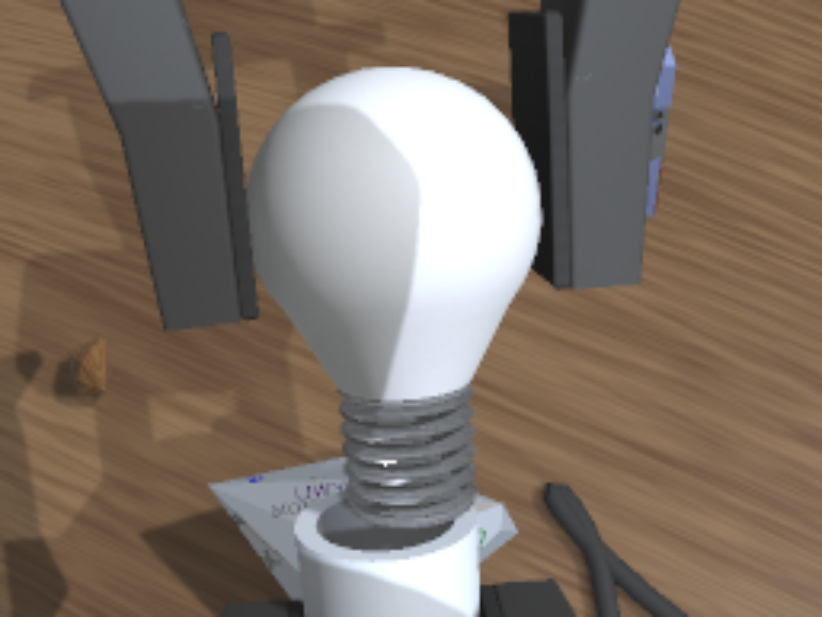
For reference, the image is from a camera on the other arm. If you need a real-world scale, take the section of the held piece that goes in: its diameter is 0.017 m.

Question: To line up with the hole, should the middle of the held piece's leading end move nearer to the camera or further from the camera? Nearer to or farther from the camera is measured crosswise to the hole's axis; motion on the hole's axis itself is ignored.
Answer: nearer
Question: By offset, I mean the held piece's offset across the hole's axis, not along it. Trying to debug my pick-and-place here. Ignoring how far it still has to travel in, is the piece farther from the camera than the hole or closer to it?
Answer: Farther
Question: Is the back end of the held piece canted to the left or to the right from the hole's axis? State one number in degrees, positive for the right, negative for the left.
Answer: 0
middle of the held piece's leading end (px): (412, 502)
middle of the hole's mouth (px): (385, 519)
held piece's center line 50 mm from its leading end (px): (385, 109)
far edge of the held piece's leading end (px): (409, 479)
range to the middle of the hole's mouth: 14.8 cm
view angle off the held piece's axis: 65 degrees
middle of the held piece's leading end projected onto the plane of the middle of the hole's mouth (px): (412, 511)
